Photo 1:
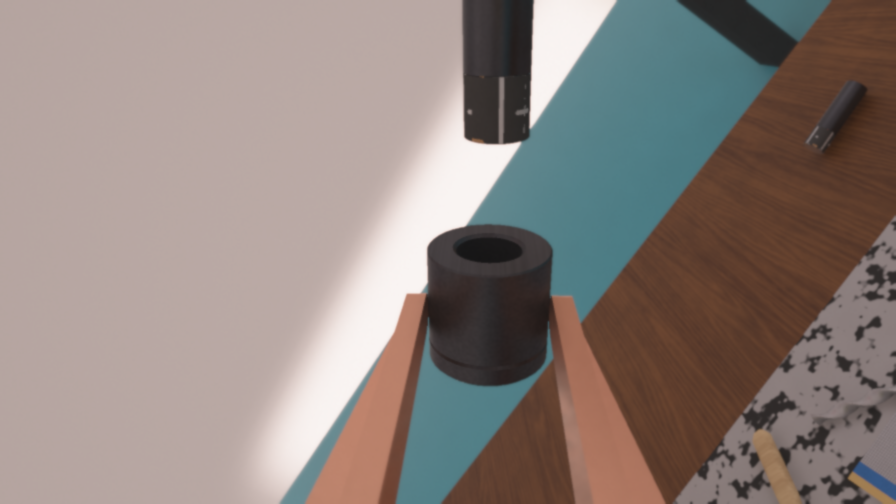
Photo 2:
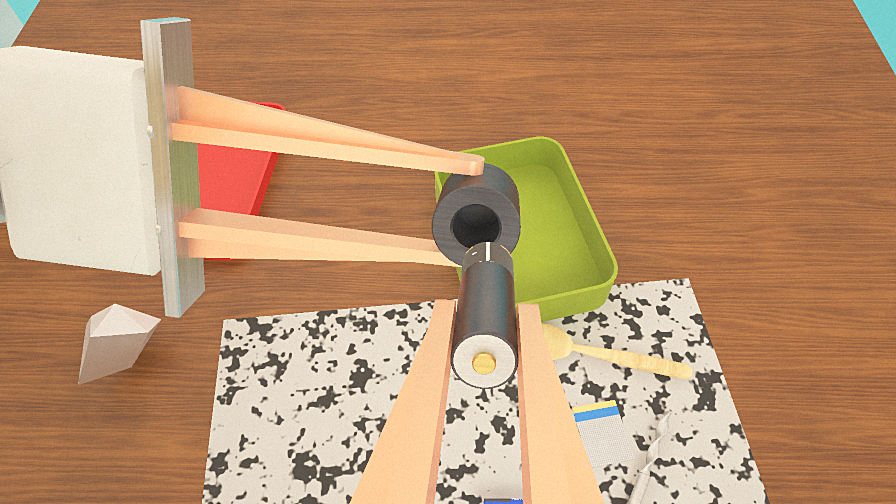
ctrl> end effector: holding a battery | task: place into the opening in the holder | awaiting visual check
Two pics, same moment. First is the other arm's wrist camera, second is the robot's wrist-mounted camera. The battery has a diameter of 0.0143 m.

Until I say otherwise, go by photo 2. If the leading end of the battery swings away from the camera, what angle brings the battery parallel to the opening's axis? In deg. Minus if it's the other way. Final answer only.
0

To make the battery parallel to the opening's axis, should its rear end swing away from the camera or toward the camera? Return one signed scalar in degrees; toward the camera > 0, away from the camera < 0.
0

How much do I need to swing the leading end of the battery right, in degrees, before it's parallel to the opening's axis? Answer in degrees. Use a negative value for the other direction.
1

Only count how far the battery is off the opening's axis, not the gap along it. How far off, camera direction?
1.4 mm too far from the camera.

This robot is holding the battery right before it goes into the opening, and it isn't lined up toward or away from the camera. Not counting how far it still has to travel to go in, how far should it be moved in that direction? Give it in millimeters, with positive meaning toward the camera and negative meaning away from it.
+1.4 mm
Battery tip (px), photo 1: (496, 137)
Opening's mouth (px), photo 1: (489, 247)
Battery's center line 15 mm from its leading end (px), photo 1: (497, 65)
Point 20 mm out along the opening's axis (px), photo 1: (490, 161)
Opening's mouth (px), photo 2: (475, 228)
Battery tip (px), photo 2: (487, 264)
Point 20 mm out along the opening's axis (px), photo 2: (472, 253)
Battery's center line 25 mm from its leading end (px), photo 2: (486, 305)
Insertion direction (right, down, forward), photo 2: [0.09, -0.39, 0.92]
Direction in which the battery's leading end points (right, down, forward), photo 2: [0.08, -0.38, 0.92]
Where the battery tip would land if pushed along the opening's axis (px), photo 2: (490, 234)
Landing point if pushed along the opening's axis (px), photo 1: (494, 238)

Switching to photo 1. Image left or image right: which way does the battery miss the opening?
Image right

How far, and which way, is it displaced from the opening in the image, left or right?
1.2 mm right
